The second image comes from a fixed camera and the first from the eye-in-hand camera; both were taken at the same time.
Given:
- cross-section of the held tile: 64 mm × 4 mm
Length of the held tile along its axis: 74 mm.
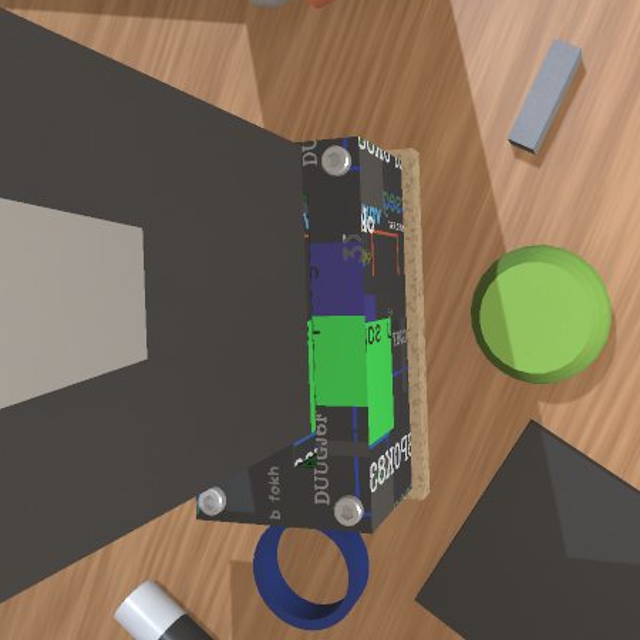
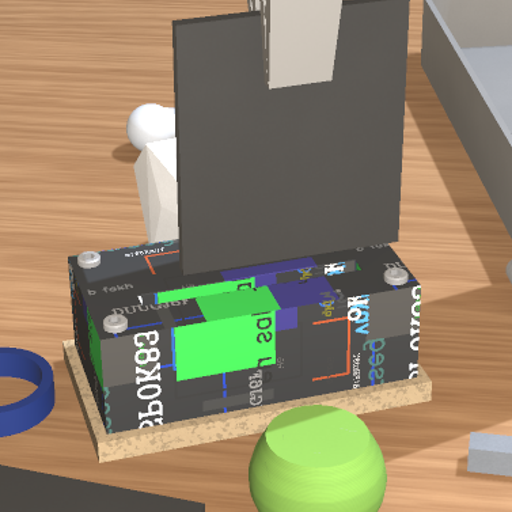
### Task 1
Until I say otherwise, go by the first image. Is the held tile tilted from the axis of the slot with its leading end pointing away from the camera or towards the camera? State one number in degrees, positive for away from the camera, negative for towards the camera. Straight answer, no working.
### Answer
1
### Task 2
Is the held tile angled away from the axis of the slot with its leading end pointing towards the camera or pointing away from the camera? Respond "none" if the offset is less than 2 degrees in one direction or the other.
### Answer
none
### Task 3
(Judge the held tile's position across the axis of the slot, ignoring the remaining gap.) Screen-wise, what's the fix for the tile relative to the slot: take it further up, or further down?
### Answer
Take it further down on the screen.
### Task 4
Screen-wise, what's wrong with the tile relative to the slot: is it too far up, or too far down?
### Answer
It's too far up on the screen.
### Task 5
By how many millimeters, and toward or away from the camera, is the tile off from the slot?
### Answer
6 mm toward the camera.
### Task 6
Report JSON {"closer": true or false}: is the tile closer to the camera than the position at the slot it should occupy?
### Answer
{"closer": true}
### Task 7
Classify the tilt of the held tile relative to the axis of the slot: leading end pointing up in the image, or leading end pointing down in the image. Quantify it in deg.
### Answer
0 degrees
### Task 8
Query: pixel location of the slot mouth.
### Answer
(300, 331)
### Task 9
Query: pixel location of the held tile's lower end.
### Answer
(298, 290)
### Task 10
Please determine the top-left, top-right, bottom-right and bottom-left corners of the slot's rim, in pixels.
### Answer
(284, 196), (306, 194), (316, 467), (294, 466)
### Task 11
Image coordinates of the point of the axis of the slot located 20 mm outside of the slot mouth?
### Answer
(255, 340)
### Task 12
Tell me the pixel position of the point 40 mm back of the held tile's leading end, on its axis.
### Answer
(180, 294)
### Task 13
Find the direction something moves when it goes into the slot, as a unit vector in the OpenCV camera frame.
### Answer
[0.25, -0.03, 0.97]
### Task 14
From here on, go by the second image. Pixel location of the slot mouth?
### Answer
(251, 282)
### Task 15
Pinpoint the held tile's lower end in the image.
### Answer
(290, 255)
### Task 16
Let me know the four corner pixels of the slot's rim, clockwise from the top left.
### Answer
(137, 295), (355, 259), (362, 269), (142, 305)
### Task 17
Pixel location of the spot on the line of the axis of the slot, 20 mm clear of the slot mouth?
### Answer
(250, 221)
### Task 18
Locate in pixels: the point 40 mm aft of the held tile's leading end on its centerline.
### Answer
(291, 128)
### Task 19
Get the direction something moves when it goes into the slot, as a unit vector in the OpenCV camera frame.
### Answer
[0.03, 0.89, 0.46]
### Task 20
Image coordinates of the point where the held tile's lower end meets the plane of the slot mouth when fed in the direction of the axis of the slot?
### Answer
(290, 285)
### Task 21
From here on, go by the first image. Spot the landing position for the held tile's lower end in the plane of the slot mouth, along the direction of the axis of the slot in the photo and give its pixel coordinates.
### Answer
(318, 288)
